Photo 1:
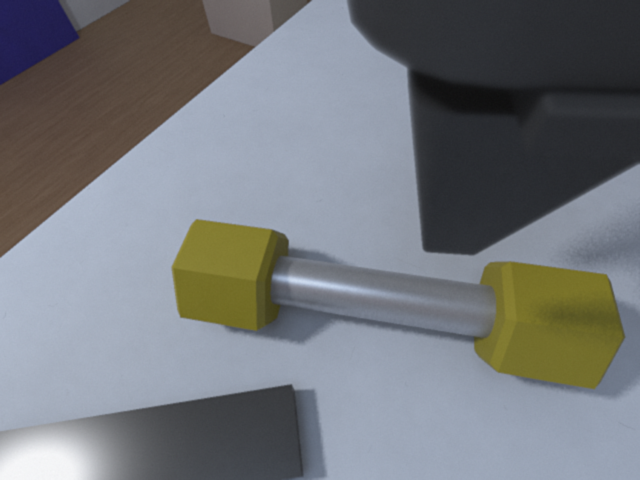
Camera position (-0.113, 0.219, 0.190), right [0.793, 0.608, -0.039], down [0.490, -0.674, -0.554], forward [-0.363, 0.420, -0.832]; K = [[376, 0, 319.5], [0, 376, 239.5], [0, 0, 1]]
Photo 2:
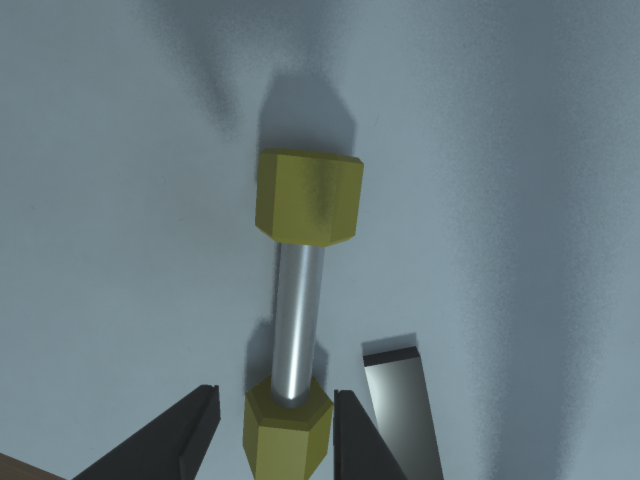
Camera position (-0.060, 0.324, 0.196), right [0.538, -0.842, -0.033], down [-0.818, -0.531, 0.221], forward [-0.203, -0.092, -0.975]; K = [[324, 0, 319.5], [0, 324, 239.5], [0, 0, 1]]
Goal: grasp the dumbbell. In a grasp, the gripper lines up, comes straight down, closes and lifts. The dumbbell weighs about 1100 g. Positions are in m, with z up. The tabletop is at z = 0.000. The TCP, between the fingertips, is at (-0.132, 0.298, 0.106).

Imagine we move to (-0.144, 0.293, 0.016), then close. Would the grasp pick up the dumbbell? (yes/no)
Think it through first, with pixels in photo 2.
Open fingertips: (268, 315) and (329, 317)
Their height above the table: 0.016 m
Way in: clear.
The fingers overlap it by 0.019 m from their tips.
Width at the pads: 0.024 m
Once gripped, the pads press on it about 5° from head-on.
Weight: about 1100 g
Center of mass: (296, 319), 0.002 m horizontally from the middle of where it's gripped
The pads can hold that.
Answer: yes
